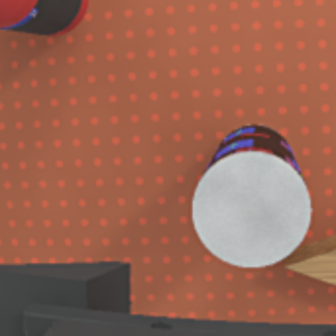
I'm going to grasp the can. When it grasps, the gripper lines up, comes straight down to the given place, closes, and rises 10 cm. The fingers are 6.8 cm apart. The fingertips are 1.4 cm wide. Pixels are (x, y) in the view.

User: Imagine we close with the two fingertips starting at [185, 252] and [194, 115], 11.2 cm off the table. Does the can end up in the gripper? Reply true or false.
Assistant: false
